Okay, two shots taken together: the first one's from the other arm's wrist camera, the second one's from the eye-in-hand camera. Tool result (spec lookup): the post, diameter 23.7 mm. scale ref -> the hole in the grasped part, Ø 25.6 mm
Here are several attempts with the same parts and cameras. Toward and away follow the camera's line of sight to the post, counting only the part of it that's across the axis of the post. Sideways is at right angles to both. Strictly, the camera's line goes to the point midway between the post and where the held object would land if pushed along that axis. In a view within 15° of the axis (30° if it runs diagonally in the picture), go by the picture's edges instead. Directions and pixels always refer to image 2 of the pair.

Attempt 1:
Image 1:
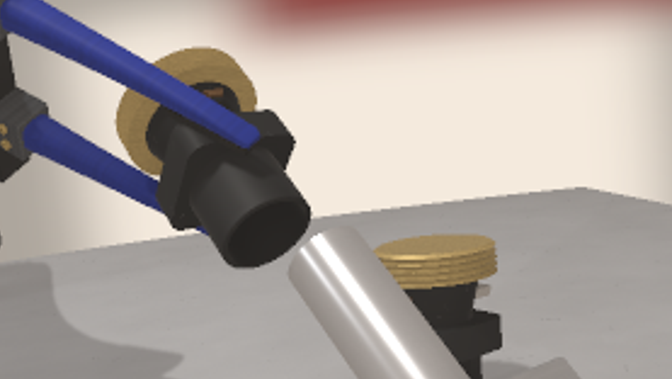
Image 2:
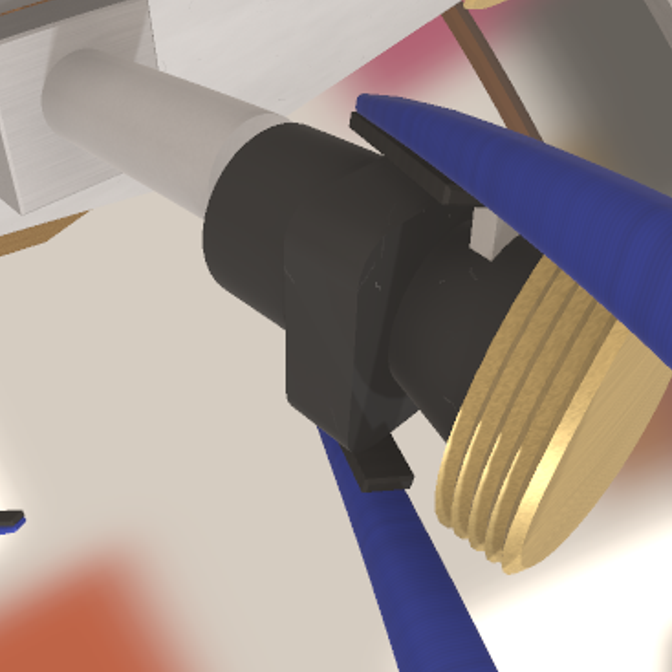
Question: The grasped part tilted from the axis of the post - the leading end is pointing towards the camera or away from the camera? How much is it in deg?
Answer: towards, 1°

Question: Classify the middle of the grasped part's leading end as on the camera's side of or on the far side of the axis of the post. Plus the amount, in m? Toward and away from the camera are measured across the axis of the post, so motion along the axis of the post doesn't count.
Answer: camera's side, 0.009 m
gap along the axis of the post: 0.015 m

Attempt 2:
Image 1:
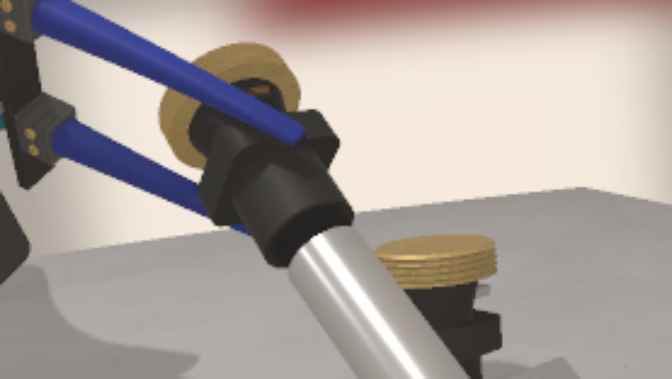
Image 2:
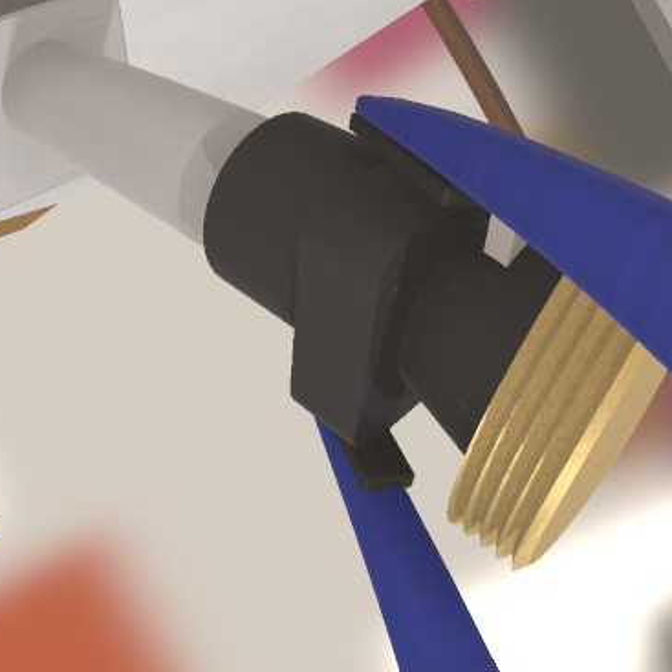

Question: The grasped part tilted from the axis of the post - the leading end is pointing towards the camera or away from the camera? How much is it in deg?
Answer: towards, 4°

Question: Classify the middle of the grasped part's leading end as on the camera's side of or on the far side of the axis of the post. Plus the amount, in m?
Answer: 0.000 m
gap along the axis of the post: 0.008 m

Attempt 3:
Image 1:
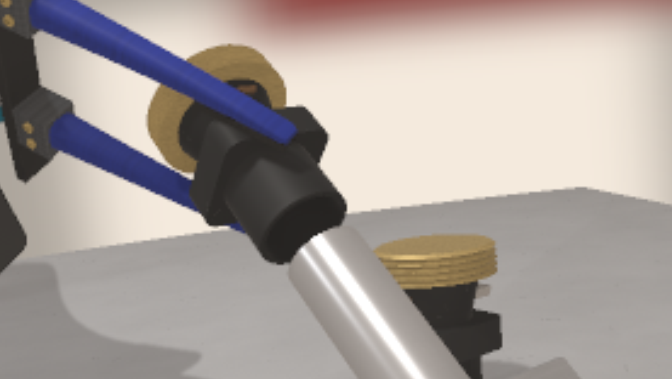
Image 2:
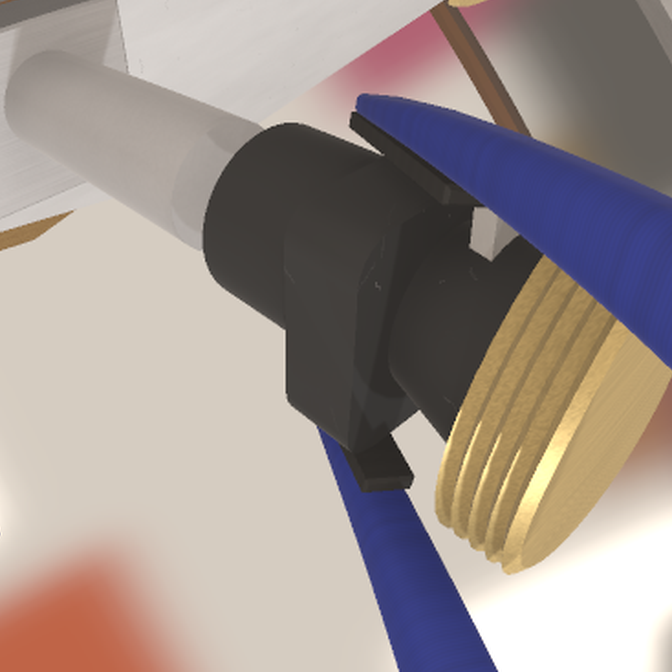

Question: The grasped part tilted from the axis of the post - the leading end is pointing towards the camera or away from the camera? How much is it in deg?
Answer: 0°

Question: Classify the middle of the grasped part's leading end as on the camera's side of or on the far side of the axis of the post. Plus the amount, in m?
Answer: 0.000 m
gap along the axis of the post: 0.011 m

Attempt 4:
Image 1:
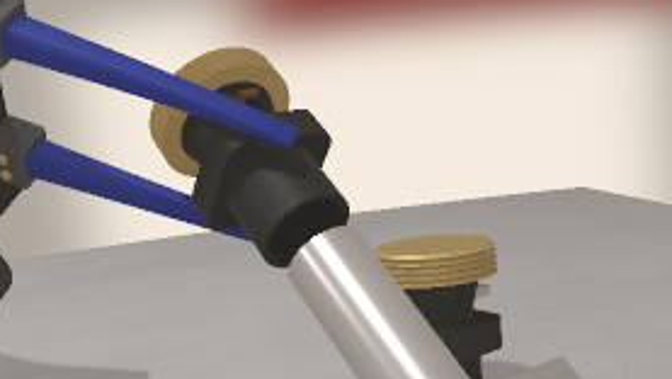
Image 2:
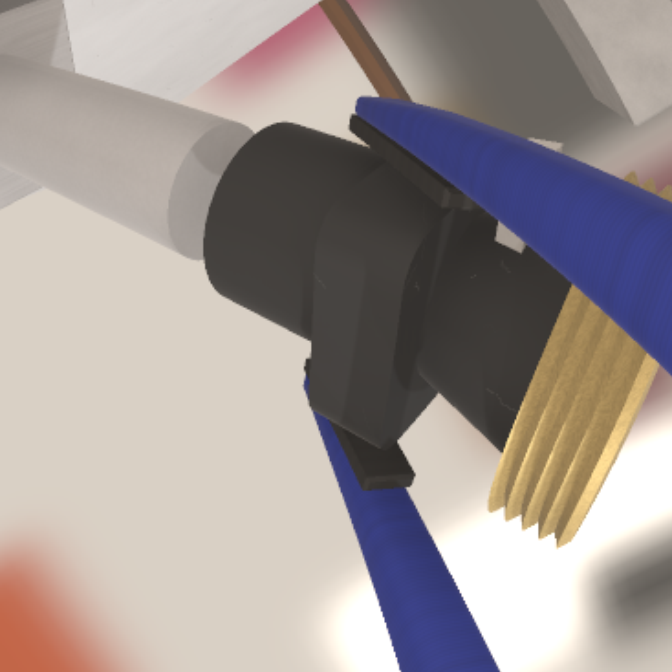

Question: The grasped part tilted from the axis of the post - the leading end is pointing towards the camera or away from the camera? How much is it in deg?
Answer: 0°

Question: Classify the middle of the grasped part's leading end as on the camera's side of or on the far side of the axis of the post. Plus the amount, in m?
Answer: 0.000 m
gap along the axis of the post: 0.010 m

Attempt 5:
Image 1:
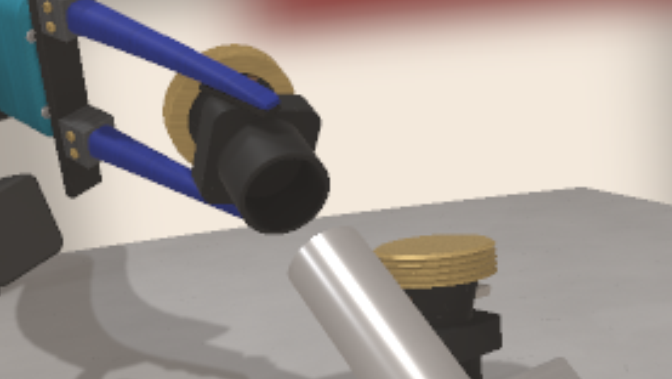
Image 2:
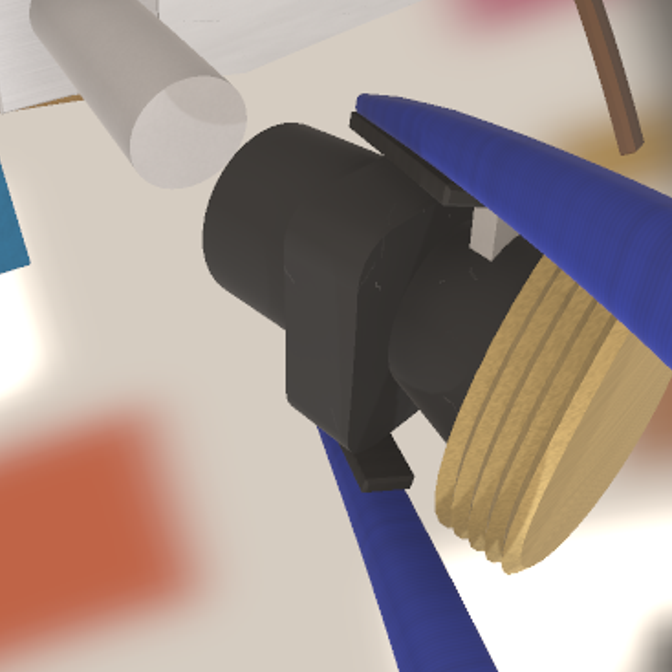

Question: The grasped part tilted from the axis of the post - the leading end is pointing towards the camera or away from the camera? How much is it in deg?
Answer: away, 2°
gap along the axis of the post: 0.026 m

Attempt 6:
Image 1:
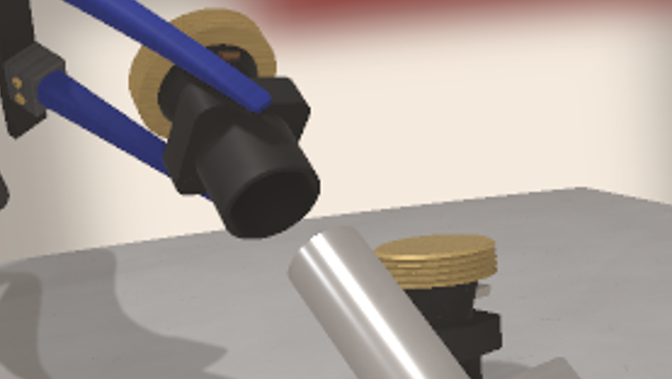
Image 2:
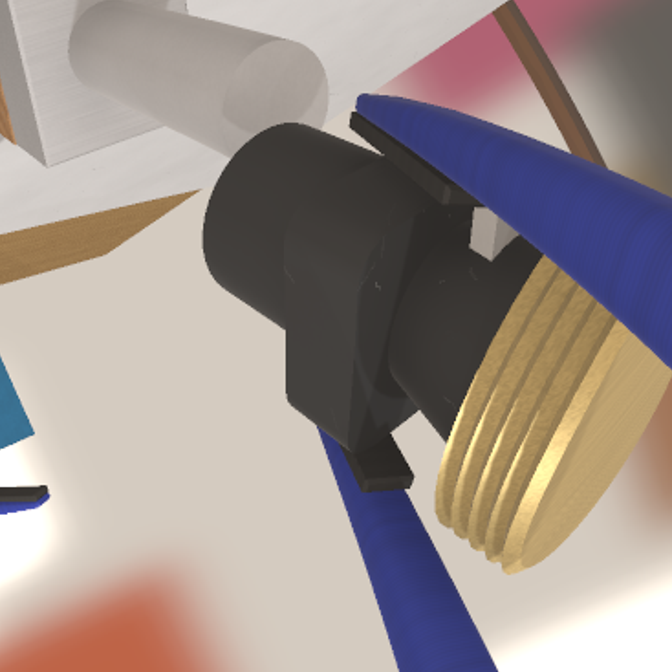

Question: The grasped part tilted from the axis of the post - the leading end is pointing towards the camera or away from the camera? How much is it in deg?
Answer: towards, 6°

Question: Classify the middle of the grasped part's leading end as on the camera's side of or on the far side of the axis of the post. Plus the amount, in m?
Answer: camera's side, 0.004 m
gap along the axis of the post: 0.014 m
